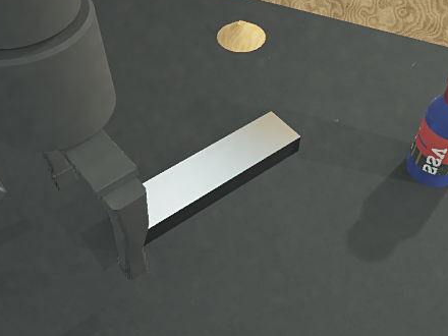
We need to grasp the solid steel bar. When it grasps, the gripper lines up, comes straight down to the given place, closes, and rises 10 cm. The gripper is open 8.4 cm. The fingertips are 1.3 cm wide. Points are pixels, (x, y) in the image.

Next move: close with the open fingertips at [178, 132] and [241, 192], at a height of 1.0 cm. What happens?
It's held firmly, and lifts cleanly.
